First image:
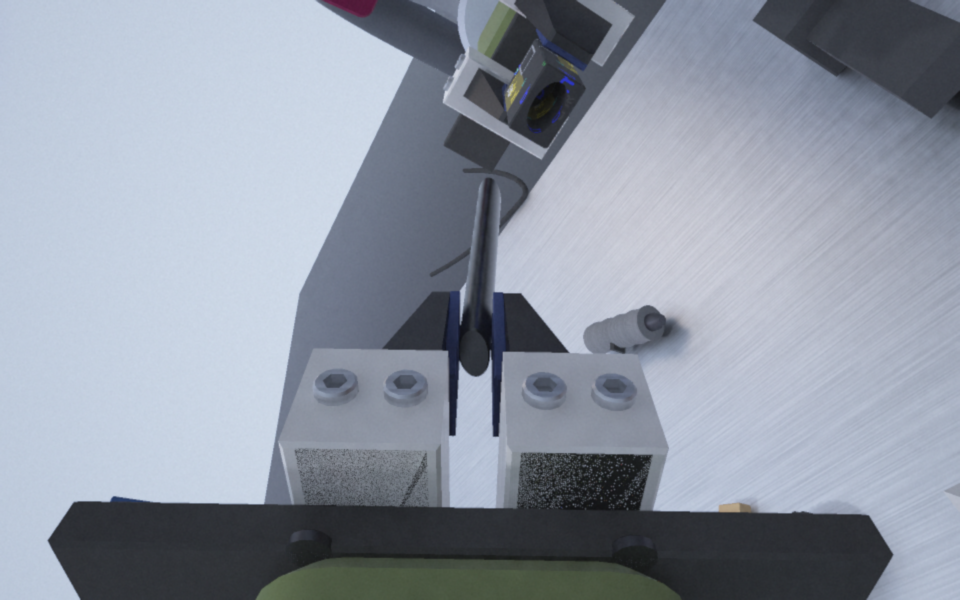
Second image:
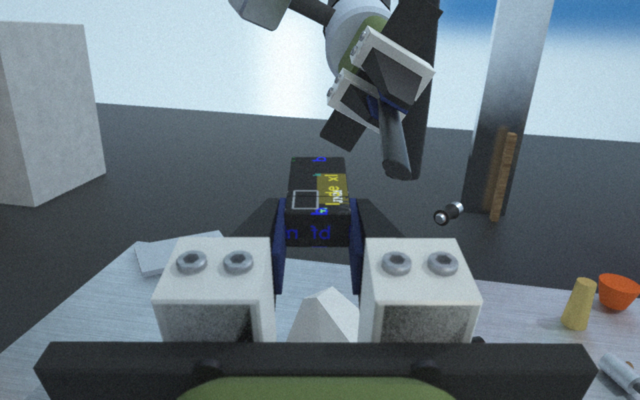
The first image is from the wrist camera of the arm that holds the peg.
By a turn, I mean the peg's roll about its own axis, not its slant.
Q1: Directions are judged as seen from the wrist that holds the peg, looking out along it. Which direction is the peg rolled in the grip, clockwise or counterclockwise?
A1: Counterclockwise
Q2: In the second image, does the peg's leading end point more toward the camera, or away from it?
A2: Toward
